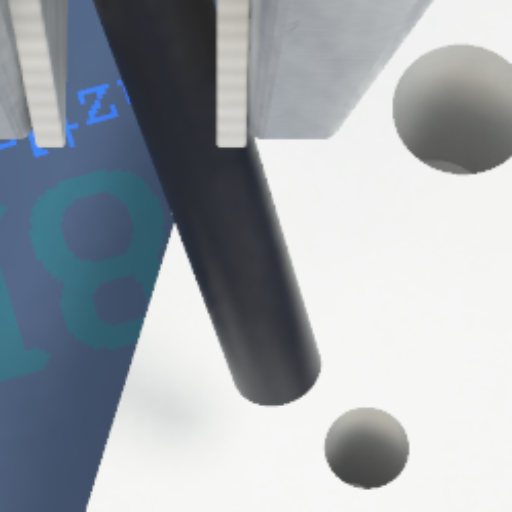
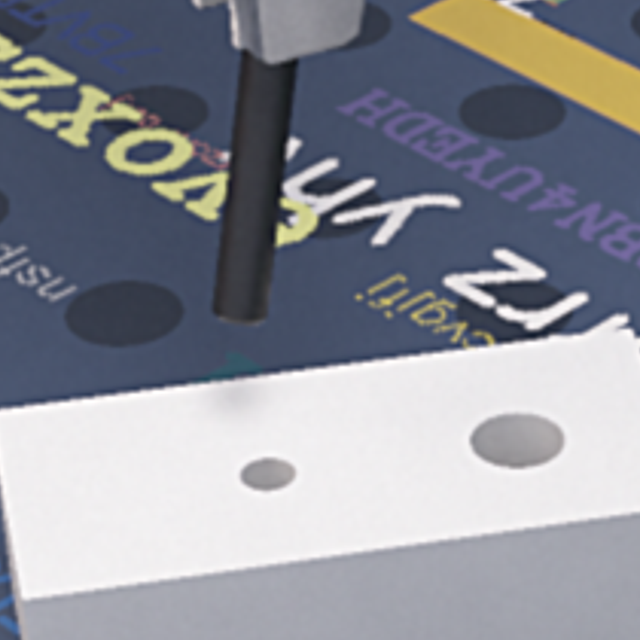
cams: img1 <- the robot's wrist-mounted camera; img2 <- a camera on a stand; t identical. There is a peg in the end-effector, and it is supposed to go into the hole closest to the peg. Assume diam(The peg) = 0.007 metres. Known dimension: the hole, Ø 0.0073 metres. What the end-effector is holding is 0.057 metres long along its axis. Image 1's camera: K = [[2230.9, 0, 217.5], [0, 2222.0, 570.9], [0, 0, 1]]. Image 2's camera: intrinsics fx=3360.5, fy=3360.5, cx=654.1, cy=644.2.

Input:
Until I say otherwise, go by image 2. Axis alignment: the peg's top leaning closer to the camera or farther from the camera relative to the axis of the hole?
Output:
Farther
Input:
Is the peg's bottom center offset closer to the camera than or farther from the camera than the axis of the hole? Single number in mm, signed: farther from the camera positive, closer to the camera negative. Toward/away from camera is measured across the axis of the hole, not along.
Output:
7.8
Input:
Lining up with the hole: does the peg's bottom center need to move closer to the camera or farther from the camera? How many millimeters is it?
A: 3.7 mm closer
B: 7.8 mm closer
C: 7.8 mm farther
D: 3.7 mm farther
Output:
B
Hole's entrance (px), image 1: (366, 447)
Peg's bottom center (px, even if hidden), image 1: (278, 373)
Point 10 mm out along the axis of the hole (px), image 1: (374, 415)
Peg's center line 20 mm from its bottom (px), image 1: (225, 216)
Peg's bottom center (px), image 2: (238, 318)
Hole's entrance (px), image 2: (268, 474)
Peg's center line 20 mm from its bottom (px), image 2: (257, 162)
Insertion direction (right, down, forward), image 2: [-0.02, 0.77, 0.64]
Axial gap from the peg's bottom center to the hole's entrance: 18.6 mm
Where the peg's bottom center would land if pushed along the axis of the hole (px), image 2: (247, 439)
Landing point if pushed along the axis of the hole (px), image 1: (272, 437)
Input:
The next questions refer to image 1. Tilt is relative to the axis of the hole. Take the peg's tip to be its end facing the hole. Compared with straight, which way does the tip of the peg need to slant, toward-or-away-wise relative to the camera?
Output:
Away from the camera
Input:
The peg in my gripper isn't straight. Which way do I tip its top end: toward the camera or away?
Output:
Toward the camera.
